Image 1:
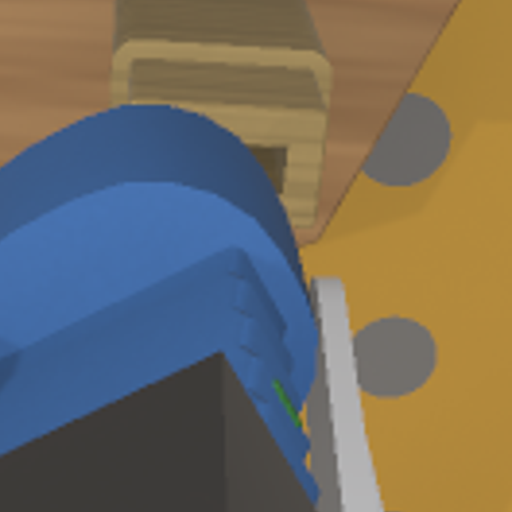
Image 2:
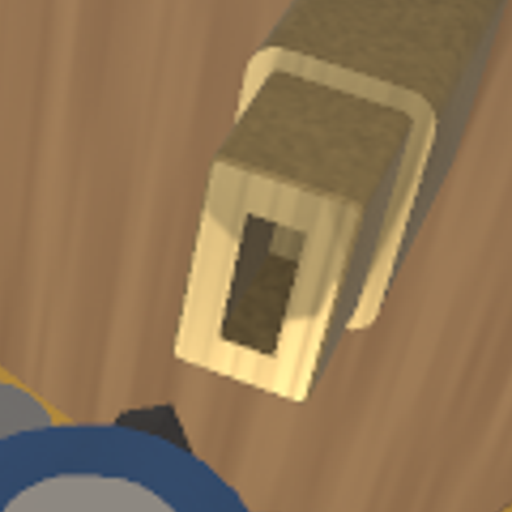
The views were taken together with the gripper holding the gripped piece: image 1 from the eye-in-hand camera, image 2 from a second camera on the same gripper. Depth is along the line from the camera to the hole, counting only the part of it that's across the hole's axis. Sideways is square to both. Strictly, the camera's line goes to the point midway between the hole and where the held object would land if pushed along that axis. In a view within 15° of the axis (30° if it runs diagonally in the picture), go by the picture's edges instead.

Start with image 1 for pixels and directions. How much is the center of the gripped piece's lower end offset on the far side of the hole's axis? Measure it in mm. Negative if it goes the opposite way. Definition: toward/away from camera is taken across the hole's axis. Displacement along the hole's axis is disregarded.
-2.6

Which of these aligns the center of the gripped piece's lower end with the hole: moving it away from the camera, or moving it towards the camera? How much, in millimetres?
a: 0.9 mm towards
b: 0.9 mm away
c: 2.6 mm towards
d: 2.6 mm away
d
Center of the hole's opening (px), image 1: x=224, y=166

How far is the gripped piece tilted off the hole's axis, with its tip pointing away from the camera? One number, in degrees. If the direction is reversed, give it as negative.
-2
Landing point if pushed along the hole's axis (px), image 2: x=225, y=374
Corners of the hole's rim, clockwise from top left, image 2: x=246, y=212, x=306, y=233, x=274, y=357, x=218, y=337
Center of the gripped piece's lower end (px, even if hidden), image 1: x=130, y=195
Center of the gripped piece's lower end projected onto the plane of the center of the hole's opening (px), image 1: x=131, y=149
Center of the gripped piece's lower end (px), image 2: x=173, y=463
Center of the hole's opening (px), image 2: x=260, y=287
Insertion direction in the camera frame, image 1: [0.00, -0.47, 0.88]
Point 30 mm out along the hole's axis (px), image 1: x=241, y=284

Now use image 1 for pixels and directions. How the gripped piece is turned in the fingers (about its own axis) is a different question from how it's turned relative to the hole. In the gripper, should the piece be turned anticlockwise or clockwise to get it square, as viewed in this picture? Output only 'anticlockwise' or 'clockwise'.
clockwise

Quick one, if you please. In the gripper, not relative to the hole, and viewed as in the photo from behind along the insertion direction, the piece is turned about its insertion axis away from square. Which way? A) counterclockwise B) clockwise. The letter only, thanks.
A

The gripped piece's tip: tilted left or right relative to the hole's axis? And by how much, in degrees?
0°

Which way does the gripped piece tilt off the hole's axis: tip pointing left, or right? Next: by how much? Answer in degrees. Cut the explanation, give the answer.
0°
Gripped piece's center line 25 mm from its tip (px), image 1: x=132, y=315

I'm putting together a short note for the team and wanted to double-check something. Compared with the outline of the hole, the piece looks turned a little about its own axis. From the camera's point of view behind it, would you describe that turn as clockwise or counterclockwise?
Counterclockwise
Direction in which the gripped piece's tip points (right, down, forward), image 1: [-0.01, -0.50, 0.87]

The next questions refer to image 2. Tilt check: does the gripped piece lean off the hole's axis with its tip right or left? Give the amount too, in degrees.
2° left
